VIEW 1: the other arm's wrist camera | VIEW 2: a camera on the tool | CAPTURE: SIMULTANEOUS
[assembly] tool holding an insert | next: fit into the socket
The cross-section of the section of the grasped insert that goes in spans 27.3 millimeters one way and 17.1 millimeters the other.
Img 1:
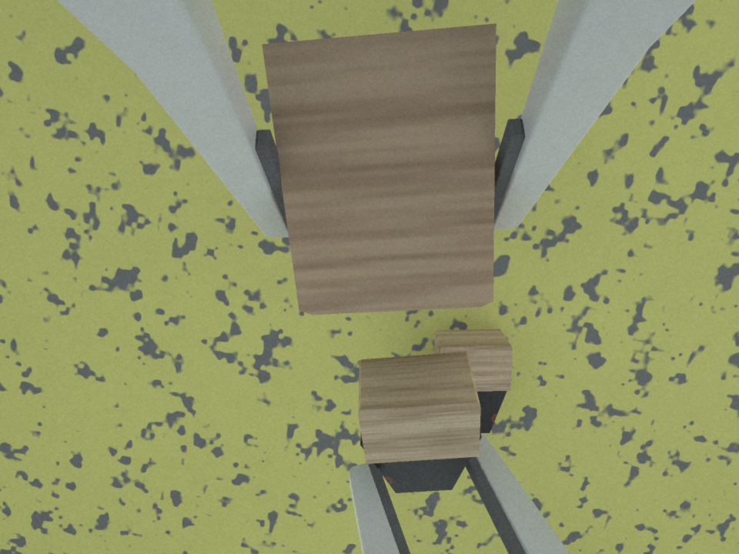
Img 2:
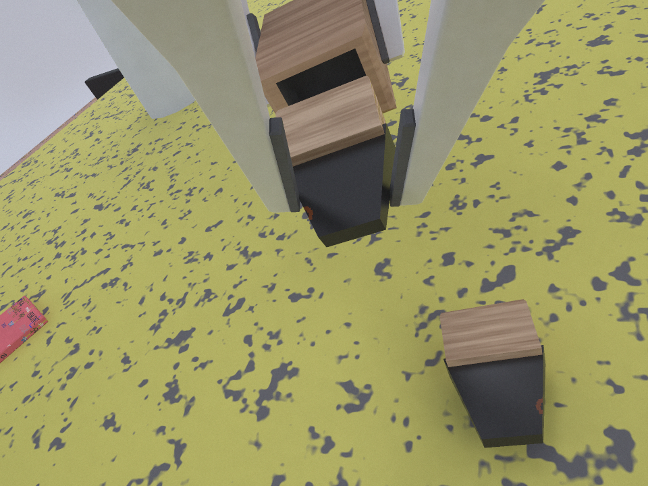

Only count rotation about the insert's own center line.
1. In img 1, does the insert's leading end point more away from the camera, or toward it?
Toward
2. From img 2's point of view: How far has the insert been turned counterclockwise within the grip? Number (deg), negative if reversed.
18
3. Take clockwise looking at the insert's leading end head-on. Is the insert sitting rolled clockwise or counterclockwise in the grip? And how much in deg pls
Clockwise, 18°
